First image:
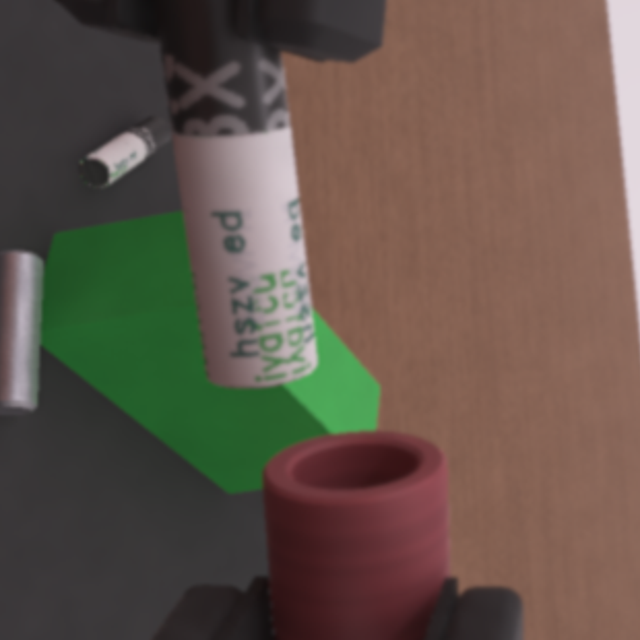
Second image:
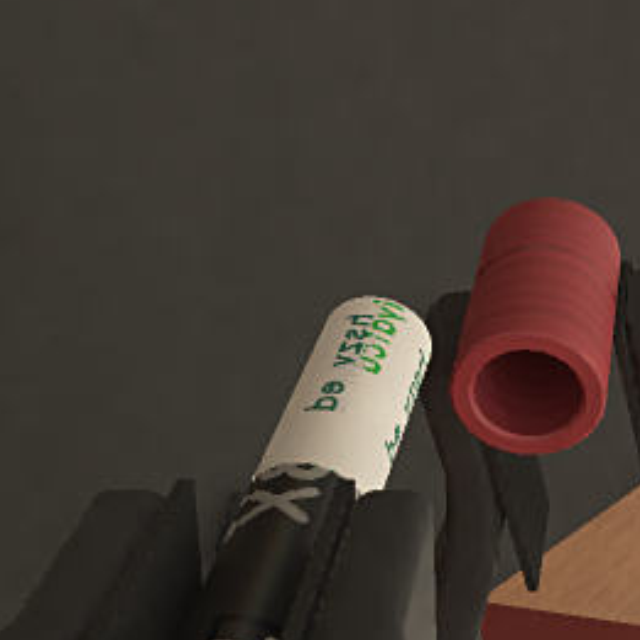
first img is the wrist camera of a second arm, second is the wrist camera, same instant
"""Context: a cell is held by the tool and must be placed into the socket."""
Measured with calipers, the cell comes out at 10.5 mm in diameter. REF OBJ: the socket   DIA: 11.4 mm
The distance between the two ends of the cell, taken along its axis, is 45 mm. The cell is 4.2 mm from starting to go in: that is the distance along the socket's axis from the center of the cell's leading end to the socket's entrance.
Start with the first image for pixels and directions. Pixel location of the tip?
[263, 372]
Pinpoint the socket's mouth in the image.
[355, 462]
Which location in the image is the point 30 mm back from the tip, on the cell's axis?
[224, 68]
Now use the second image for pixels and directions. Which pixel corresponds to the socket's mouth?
[527, 396]
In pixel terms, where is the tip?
[379, 338]
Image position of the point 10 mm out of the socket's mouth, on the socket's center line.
[516, 459]
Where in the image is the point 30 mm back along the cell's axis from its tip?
[288, 558]
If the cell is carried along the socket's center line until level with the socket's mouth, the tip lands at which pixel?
[387, 313]
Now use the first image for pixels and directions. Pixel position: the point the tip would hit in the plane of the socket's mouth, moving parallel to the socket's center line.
[265, 412]
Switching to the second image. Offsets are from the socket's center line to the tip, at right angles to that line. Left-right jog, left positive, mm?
-15.8 mm
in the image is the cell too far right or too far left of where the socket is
too far left
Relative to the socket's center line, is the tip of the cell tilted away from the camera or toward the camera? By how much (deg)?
toward, 1°
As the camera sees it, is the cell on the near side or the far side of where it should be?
the near side
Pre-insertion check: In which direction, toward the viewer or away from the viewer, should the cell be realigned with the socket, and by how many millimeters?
Away from the viewer, 6.5 mm
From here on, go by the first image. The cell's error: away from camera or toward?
Away from the camera.
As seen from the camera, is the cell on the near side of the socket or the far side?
far
